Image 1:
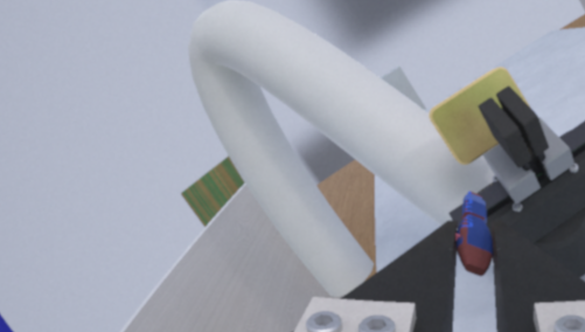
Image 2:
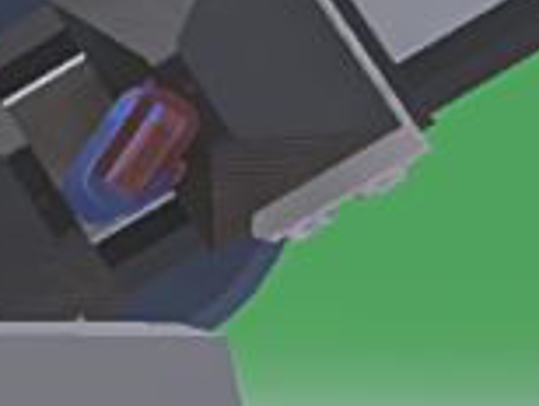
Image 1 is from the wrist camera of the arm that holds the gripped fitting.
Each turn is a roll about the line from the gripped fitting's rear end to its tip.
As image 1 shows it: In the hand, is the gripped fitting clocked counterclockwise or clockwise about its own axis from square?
clockwise

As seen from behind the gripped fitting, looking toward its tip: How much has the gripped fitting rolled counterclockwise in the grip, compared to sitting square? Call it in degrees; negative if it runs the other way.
-24

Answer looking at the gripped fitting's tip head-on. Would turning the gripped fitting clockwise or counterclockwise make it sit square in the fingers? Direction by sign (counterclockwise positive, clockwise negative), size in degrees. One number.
-24
